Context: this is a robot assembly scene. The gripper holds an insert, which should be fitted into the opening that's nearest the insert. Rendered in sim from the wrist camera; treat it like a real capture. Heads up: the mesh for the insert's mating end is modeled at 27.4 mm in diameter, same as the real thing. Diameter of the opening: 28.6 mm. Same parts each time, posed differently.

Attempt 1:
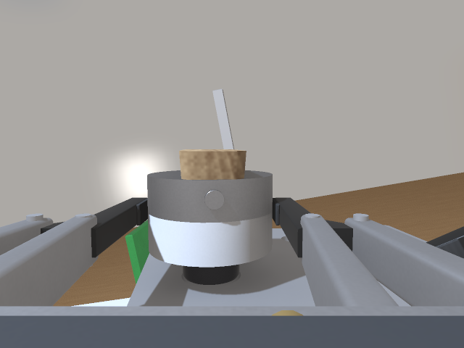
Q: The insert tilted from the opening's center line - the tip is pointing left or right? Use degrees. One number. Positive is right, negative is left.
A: 0

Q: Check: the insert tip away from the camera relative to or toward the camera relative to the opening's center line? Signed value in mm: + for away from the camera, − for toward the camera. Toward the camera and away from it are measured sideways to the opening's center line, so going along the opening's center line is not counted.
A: 0.0

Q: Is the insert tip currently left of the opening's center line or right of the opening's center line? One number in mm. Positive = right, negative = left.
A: 0.0

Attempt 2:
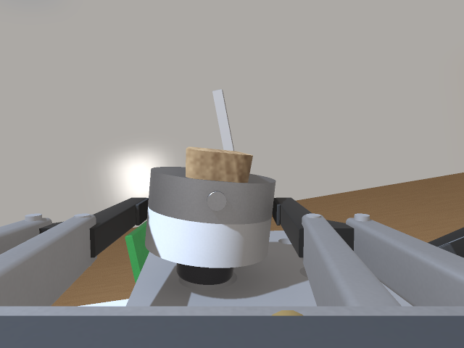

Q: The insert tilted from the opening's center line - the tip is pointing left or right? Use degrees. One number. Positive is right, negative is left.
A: -6

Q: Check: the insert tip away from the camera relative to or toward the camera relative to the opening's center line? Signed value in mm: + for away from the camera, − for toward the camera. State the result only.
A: -2.0

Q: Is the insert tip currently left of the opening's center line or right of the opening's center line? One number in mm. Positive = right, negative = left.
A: -1.7

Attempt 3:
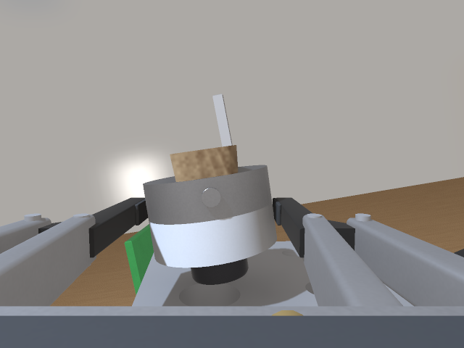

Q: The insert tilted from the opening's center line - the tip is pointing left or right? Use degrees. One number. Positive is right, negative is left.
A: 8

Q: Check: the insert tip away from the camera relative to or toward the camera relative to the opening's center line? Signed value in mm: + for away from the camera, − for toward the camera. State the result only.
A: 4.7

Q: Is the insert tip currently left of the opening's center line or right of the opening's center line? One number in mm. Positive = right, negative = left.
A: 5.2

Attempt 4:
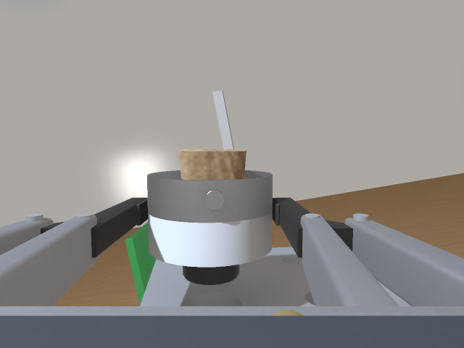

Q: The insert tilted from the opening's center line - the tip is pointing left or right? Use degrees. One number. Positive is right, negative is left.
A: 0

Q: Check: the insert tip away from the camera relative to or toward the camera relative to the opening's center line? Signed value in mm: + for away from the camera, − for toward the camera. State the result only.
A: 2.2

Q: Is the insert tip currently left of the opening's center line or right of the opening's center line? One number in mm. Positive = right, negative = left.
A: -0.1

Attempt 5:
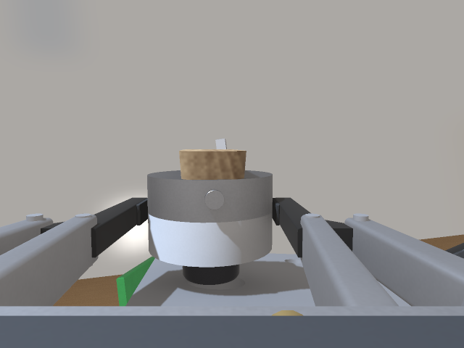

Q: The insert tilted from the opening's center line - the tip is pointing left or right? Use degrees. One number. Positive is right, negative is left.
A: 4

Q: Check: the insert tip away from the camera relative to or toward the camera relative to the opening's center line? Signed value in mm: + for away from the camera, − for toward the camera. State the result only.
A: 2.1

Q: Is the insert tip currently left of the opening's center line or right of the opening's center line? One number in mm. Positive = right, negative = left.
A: -2.1

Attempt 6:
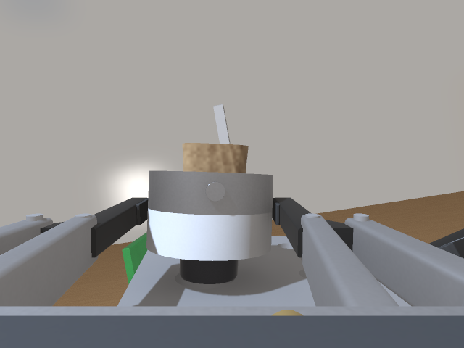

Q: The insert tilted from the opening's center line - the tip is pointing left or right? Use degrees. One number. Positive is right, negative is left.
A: -1

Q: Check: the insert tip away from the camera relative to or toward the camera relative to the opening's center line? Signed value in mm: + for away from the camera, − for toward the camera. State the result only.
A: -1.8

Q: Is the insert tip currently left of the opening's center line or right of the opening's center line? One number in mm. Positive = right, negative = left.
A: 1.6
